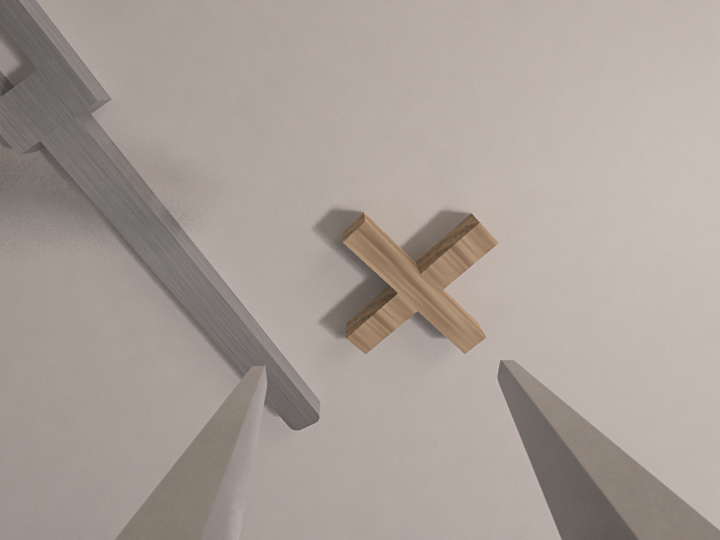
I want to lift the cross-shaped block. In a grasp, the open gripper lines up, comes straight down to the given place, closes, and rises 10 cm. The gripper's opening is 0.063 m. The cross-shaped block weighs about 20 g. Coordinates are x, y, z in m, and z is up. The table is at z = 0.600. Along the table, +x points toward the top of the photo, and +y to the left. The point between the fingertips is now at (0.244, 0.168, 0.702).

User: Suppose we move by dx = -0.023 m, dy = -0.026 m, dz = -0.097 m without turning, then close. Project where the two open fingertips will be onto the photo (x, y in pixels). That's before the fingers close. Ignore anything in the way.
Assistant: (353, 286) and (477, 284)

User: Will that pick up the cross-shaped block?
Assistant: Yes

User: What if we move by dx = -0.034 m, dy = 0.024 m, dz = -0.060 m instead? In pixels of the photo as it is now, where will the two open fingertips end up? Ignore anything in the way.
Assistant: (239, 349) and (385, 346)
